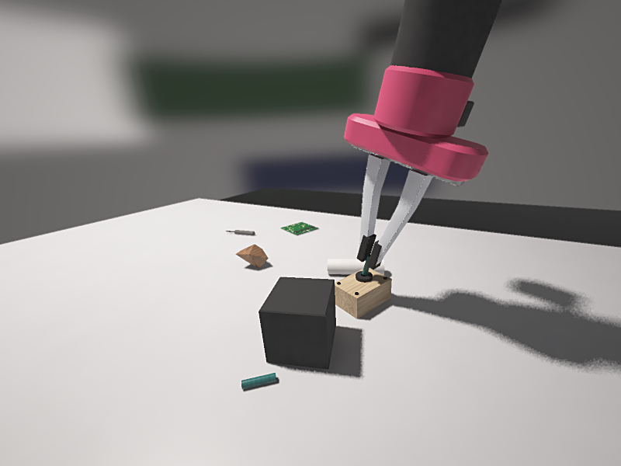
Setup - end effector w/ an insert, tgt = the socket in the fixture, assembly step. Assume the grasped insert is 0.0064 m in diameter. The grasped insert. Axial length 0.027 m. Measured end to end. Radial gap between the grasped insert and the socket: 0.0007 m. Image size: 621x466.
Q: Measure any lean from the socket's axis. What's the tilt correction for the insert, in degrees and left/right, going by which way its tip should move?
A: 13° right
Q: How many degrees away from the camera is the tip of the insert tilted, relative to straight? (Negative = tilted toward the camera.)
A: 10°
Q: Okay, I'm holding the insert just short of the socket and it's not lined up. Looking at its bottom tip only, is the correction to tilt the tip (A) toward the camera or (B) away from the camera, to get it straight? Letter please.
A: A
